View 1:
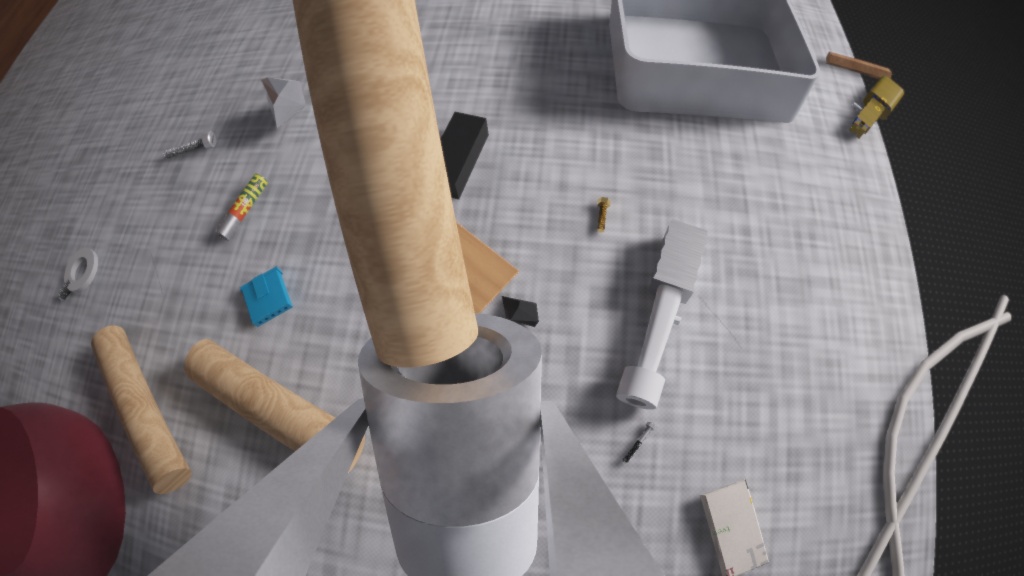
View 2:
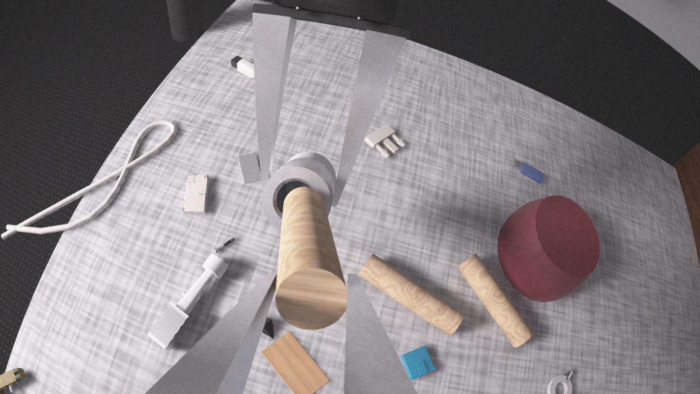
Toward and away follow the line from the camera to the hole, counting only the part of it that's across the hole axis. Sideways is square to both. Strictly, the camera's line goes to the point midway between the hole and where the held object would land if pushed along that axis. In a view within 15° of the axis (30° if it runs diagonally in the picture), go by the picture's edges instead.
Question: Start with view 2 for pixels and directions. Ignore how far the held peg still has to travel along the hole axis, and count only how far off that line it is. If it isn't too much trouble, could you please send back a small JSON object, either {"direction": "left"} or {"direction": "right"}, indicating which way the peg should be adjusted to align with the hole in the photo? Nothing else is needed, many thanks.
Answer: {"direction": "left"}
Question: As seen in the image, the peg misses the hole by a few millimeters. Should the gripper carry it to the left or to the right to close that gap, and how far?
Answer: To the left, 5.5 mm
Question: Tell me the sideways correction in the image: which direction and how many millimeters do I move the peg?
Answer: Left, 5.5 mm
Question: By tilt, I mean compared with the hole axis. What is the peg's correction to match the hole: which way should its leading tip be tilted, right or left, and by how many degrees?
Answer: Right, 8 degrees
